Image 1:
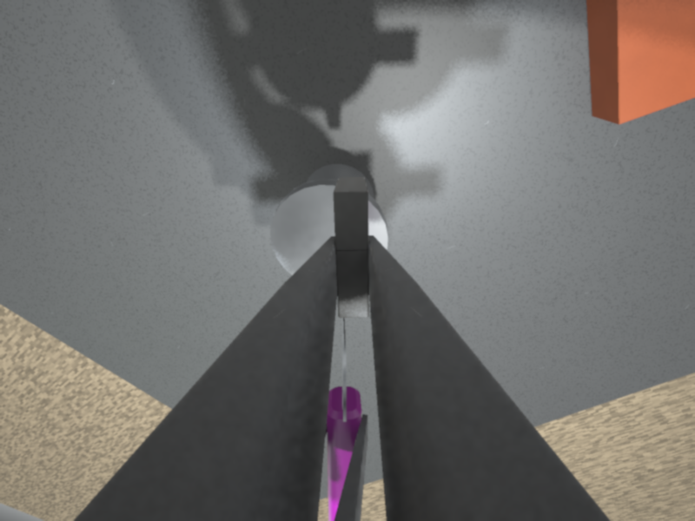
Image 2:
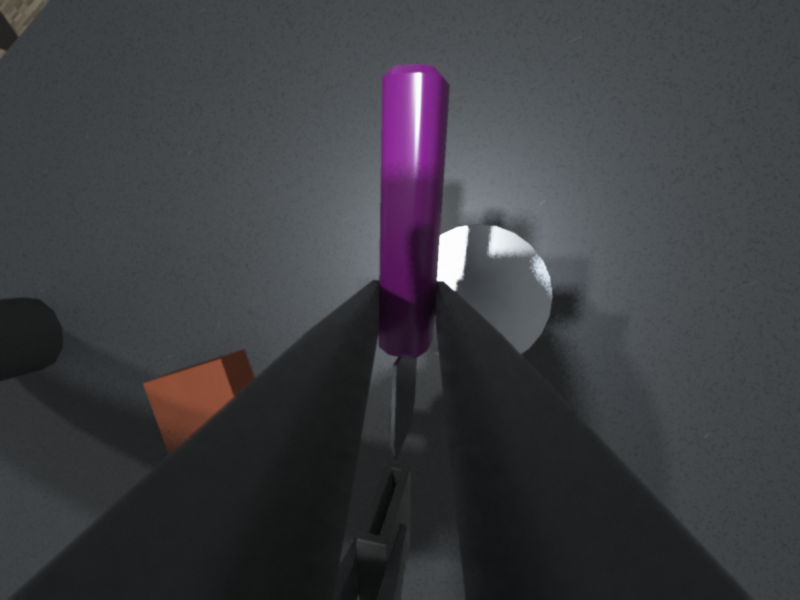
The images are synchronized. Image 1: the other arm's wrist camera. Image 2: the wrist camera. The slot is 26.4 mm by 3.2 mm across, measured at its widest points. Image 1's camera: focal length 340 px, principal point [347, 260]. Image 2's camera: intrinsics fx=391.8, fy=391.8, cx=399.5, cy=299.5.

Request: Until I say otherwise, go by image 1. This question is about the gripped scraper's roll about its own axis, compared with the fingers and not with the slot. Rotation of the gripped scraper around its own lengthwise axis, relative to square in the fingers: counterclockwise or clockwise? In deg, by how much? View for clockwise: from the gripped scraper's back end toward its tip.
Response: clockwise, 14°
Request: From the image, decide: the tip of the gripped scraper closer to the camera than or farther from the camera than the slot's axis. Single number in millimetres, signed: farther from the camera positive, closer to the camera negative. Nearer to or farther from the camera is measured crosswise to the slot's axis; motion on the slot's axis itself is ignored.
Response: 6.7
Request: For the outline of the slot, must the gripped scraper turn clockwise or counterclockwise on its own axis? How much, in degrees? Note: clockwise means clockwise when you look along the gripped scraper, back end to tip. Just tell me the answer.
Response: counterclockwise, 3°
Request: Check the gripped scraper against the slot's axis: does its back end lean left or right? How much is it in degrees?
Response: left, 2°
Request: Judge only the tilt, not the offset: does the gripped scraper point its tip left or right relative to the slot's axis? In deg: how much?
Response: right, 2°
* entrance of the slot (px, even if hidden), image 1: [353, 294]
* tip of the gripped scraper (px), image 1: [344, 327]
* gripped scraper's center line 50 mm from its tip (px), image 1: [343, 429]
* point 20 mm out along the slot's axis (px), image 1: [354, 344]
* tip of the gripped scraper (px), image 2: [402, 442]
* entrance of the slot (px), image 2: [386, 498]
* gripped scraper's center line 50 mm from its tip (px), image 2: [408, 292]
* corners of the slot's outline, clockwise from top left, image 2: [391, 468], [400, 469], [379, 534], [368, 532]
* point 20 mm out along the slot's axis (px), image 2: [385, 445]
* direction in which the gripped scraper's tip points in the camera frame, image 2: [-0.03, 0.95, 0.32]
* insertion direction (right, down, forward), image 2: [0.00, 0.95, 0.31]
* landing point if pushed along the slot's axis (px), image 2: [402, 484]
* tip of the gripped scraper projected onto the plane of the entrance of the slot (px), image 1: [342, 286]
